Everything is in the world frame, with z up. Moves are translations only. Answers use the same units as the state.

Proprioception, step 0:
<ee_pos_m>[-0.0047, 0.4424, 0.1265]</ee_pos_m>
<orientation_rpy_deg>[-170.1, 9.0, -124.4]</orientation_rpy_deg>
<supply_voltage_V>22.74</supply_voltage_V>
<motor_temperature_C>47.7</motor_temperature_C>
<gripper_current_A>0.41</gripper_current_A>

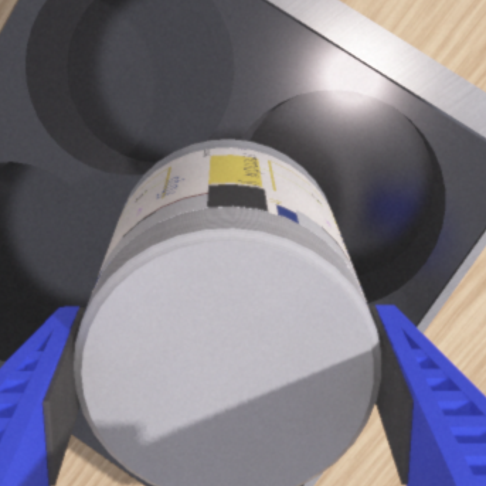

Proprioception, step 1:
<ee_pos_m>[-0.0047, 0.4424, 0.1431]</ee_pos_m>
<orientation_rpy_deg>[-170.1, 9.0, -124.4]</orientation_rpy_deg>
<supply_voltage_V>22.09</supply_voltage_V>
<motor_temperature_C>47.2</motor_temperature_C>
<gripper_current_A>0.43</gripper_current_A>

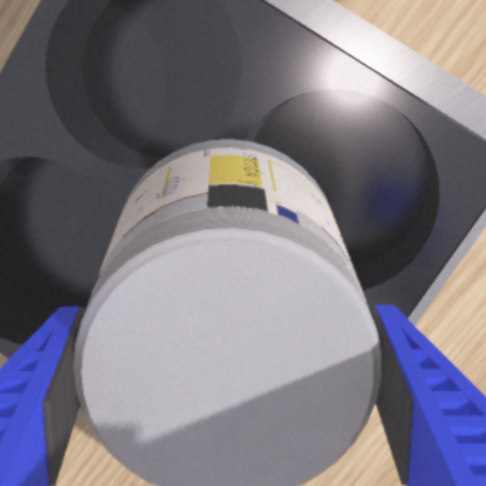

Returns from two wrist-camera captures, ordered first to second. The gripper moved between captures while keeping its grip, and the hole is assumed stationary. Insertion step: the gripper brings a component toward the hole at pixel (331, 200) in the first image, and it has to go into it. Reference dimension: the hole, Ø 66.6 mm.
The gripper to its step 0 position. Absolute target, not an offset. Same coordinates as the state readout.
[-0.0047, 0.4424, 0.1265]

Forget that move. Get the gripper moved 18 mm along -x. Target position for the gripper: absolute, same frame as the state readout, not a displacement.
[-0.0227, 0.4424, 0.1431]
